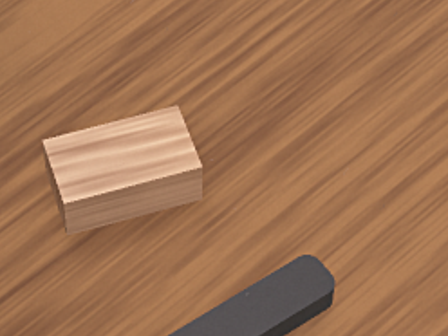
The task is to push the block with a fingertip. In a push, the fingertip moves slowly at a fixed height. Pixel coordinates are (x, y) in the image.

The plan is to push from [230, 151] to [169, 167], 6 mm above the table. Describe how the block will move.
It slides along with almost no turn.
